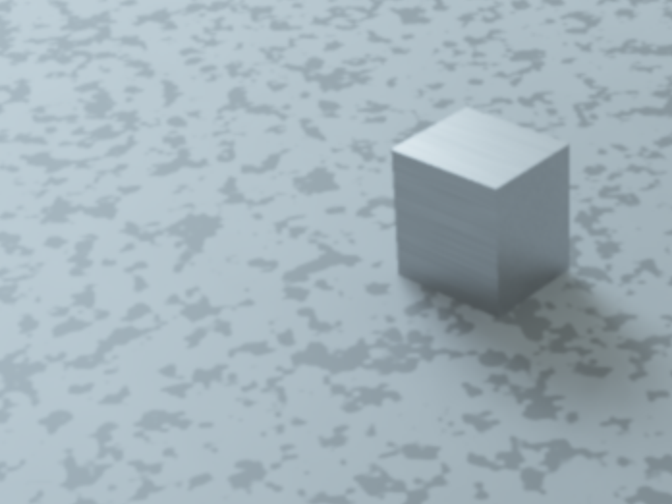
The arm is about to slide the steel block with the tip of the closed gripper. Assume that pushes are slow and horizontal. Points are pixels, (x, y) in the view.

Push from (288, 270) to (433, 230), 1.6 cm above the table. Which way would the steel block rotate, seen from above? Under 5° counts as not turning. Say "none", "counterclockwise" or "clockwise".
clockwise
